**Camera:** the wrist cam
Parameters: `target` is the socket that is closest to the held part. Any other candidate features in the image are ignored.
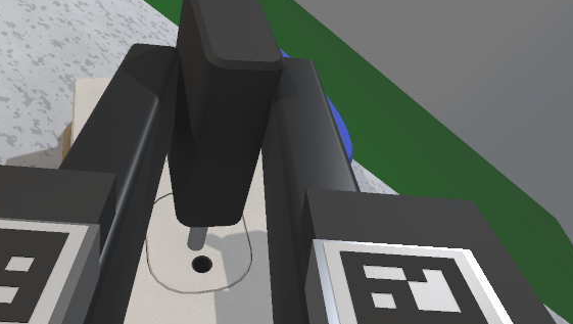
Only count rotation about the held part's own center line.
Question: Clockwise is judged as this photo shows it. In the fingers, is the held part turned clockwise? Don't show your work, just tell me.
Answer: No

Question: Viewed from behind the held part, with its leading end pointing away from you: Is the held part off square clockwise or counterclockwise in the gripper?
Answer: Counterclockwise

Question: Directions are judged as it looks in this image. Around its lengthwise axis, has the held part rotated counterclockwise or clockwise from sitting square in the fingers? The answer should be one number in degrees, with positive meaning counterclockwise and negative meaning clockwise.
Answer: 13

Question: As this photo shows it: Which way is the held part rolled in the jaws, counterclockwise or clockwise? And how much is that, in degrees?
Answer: 13 deg counterclockwise
